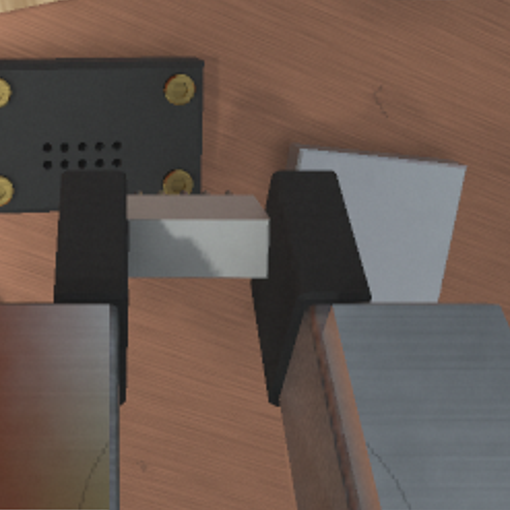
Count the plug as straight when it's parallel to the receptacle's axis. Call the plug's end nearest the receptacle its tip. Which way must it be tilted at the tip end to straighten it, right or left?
left

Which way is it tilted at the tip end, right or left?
right

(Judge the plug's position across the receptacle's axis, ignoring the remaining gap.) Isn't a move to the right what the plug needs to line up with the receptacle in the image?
No

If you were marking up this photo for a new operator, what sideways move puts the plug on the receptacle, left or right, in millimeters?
Left, 11.9 mm
